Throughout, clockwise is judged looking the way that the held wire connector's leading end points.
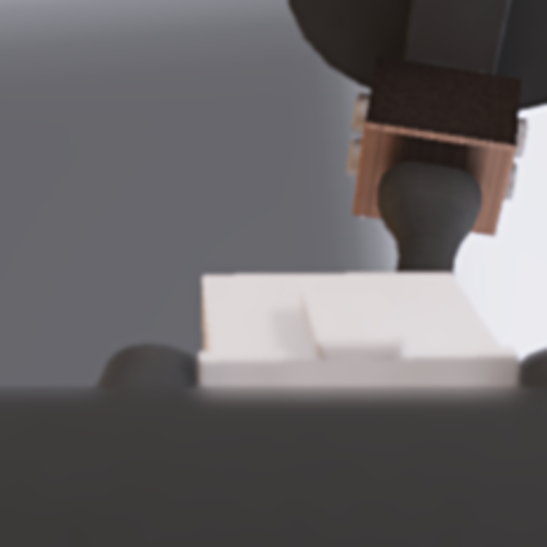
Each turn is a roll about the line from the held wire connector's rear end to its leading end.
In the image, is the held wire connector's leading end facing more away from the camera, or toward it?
Away
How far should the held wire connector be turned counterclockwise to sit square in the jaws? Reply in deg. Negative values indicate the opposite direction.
1.5
